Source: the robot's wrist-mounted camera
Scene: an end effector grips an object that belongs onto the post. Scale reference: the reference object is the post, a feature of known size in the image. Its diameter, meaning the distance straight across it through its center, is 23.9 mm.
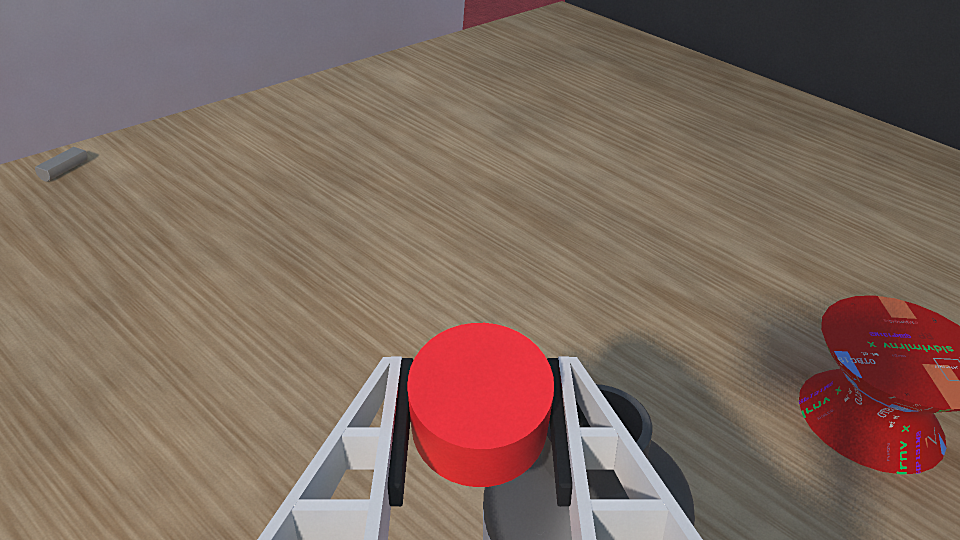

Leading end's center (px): [479, 424]
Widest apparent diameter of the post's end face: 106 px
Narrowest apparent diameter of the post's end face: 76 px
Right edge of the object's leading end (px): [547, 430]
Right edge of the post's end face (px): [650, 424]
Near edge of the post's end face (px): [598, 460]
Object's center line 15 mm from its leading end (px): [480, 386]
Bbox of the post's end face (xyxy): [545, 384, 650, 461]
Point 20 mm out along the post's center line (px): [605, 351]
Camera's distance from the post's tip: 18.6 cm
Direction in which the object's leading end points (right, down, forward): [-0.02, 0.63, 0.78]
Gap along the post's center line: 3.8 mm
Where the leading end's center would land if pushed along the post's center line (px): [479, 436]
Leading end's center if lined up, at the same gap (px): [598, 408]
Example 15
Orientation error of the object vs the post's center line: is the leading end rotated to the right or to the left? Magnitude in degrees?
Left, 2 degrees
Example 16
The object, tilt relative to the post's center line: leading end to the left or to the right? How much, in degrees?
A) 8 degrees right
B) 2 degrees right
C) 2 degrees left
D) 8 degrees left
C
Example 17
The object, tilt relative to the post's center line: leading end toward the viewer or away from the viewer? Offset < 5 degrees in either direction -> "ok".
Away
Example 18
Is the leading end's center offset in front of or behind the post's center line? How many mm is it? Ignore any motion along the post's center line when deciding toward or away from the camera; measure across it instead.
In front, 7.1 mm
